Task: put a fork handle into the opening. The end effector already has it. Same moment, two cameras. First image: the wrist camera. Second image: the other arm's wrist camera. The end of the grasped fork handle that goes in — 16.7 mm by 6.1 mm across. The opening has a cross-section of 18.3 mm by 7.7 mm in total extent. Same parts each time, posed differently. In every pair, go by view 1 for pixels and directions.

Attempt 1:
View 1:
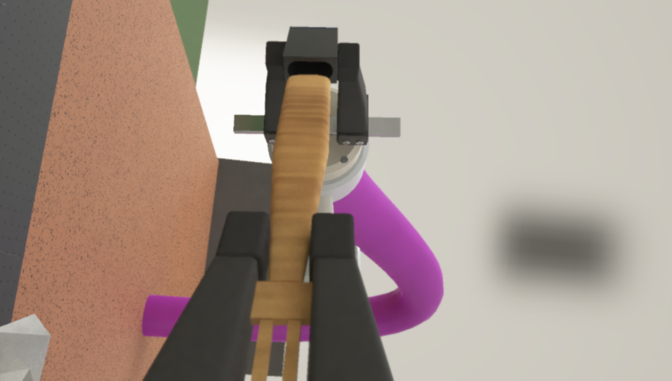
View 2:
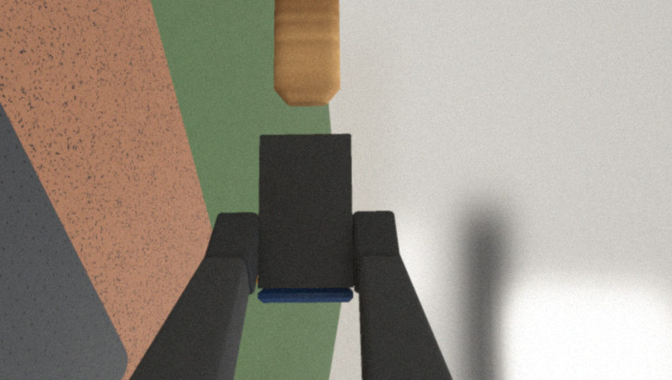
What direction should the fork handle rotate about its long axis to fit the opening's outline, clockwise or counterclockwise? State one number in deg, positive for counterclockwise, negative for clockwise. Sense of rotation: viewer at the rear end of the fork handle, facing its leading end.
0
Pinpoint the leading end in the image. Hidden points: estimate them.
(309, 79)
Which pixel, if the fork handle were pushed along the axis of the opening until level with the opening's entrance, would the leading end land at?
(310, 70)

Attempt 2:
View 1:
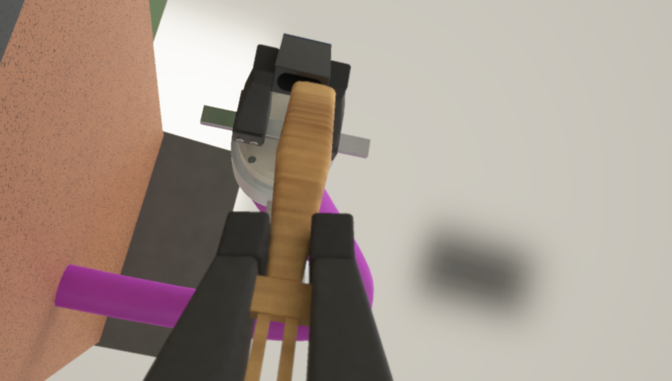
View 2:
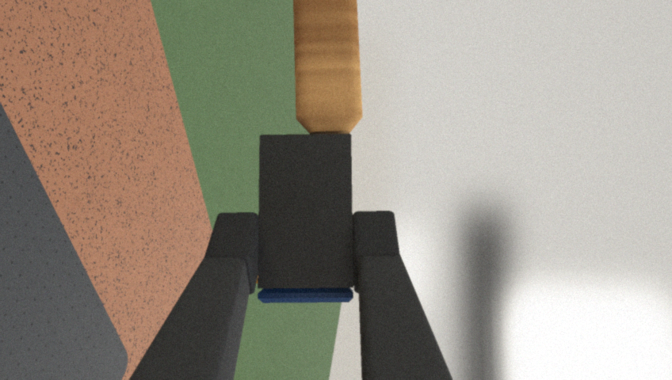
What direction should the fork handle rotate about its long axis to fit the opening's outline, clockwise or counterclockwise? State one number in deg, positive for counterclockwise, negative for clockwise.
-2
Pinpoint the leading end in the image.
(314, 87)
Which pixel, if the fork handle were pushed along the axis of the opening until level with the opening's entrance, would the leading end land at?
(314, 86)

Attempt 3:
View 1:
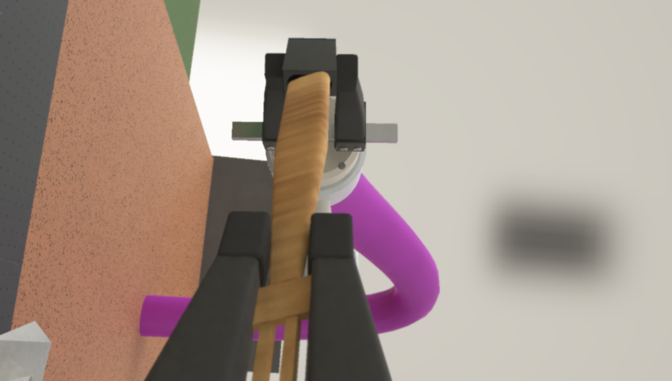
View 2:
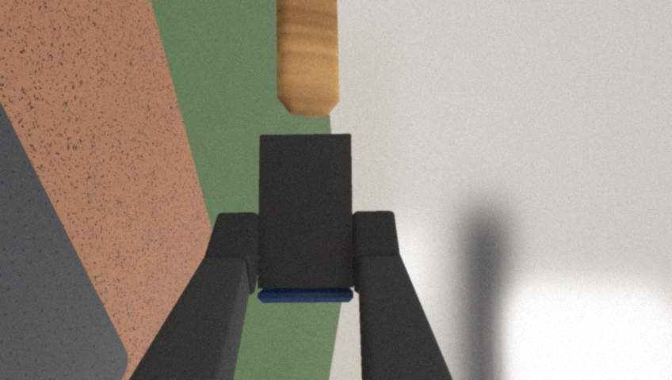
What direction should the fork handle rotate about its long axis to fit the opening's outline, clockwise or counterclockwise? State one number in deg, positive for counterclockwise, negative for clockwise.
-21
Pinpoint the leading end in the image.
(309, 79)
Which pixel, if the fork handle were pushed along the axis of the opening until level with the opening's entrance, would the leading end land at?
(309, 71)

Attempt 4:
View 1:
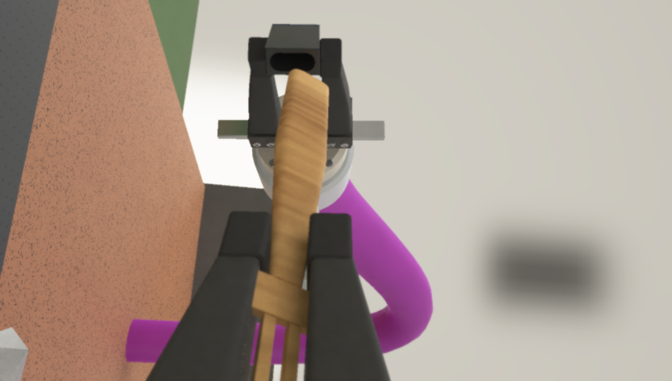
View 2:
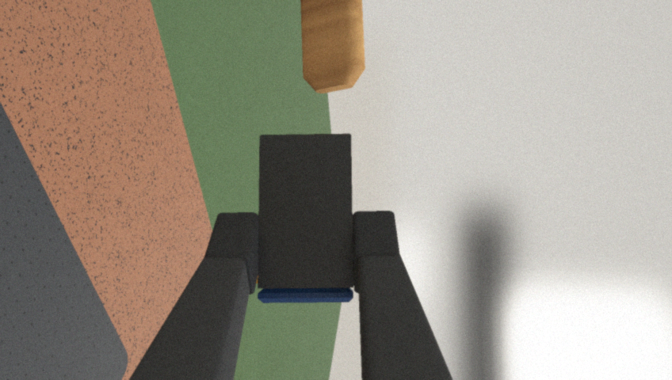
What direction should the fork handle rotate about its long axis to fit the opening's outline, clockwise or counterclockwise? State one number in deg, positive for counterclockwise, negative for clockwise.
29
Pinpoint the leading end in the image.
(309, 79)
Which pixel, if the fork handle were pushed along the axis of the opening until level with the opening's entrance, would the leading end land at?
(309, 69)
